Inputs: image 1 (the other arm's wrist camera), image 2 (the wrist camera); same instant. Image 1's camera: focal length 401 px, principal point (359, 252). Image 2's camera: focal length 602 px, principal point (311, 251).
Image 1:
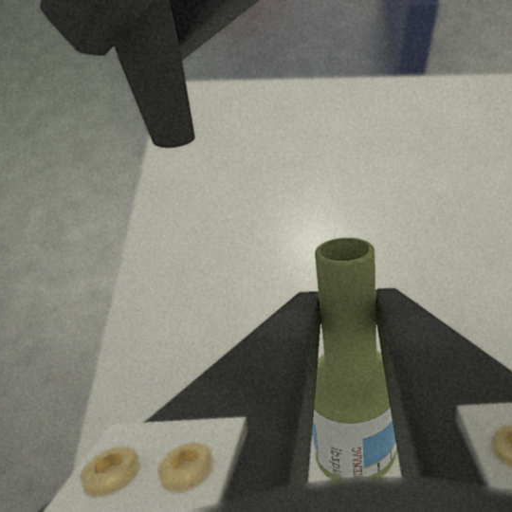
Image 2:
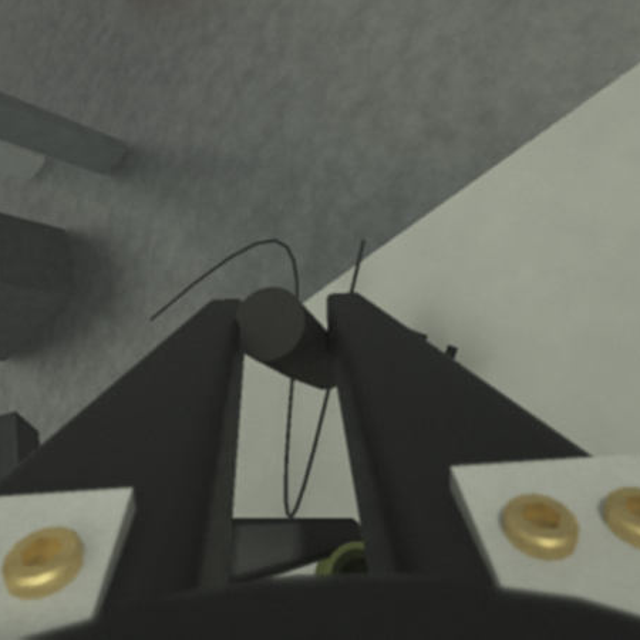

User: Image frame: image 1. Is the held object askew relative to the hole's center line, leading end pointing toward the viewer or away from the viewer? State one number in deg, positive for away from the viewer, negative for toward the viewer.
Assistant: 14
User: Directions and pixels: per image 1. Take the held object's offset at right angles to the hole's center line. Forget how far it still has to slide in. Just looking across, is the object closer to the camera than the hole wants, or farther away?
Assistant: farther away
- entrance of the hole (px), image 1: (344, 249)
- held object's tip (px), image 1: (174, 139)
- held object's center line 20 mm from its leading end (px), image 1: (148, 47)
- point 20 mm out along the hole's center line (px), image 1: (340, 173)
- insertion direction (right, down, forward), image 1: [0.03, 0.89, 0.45]
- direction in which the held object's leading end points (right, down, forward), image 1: [-0.03, 0.76, 0.65]
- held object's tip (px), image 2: (325, 367)
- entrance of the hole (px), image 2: (358, 579)
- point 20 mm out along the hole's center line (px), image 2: (356, 576)
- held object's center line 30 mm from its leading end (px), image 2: (278, 330)
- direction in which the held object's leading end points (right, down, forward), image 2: [0.30, 0.38, 0.88]
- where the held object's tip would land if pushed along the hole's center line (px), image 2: (333, 404)
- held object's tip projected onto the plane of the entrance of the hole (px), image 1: (199, 245)
